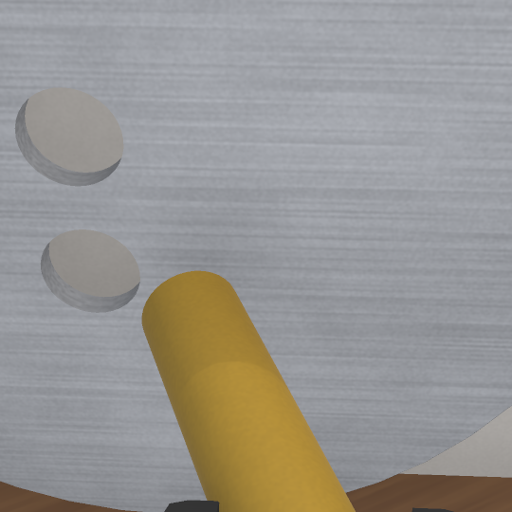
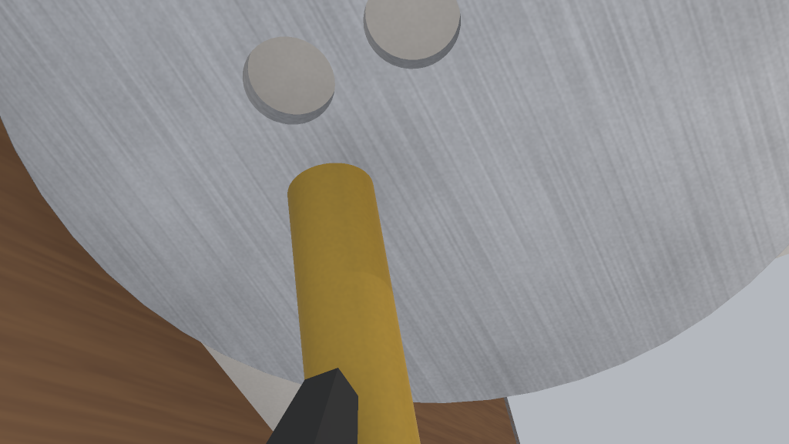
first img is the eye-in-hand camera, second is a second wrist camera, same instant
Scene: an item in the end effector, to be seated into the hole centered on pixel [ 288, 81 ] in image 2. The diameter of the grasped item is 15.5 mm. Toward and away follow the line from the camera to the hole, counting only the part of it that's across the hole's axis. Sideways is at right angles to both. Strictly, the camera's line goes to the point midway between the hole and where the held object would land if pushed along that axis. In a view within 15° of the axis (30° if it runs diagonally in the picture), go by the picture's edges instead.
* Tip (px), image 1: [190, 313]
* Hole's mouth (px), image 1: [90, 272]
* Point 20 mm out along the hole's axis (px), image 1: [55, 346]
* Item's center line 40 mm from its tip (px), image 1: [271, 489]
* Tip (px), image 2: [330, 191]
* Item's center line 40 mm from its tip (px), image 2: [359, 399]
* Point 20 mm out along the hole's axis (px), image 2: [268, 128]
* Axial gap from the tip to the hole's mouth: 10.1 mm
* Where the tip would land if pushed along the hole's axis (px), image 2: [336, 166]
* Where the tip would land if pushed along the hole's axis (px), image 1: [201, 277]
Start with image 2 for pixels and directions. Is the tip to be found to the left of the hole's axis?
No
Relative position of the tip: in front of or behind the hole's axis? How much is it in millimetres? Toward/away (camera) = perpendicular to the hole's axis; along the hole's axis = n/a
Behind, 13.2 mm
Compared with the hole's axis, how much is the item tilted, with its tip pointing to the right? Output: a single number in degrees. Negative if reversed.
-18
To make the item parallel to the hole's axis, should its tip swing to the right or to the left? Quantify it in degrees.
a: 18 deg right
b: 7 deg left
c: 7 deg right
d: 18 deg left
a
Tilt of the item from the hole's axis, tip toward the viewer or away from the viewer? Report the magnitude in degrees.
Toward, 17 deg
